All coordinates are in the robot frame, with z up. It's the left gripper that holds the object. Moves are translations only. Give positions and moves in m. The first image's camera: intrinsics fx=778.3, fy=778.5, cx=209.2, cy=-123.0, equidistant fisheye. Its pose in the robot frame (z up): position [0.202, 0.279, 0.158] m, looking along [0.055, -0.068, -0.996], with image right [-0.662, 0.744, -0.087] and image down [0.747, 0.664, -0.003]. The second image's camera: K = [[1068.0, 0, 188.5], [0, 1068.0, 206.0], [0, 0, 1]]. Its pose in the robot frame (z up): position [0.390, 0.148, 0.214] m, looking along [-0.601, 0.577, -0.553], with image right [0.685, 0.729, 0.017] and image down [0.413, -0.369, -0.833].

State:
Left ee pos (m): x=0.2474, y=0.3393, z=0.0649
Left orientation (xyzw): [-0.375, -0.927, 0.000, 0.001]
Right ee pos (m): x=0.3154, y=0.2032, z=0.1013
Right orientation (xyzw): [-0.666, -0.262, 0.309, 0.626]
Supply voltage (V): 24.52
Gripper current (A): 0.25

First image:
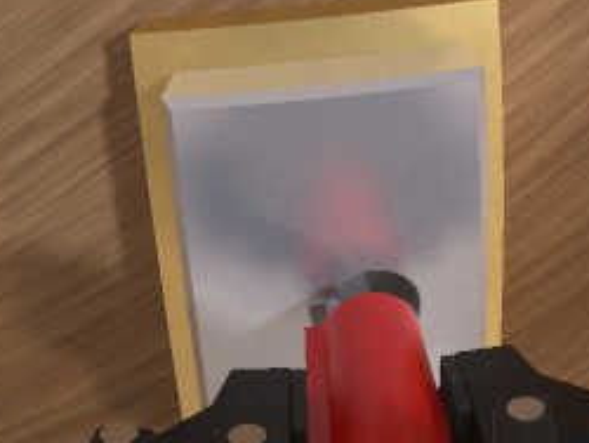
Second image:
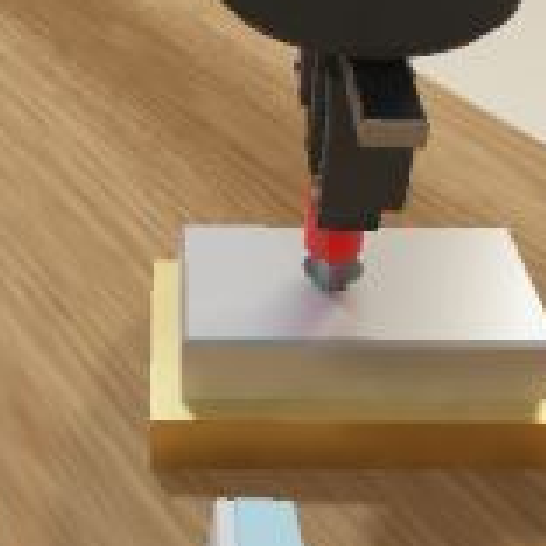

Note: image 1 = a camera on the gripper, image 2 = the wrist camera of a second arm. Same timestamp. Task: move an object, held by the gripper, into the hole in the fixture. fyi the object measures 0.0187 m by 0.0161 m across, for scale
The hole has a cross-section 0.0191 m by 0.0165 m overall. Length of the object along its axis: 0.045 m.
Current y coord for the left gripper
0.3393 m
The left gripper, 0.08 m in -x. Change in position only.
x=-0.0800, y=0.0000, z=0.0000
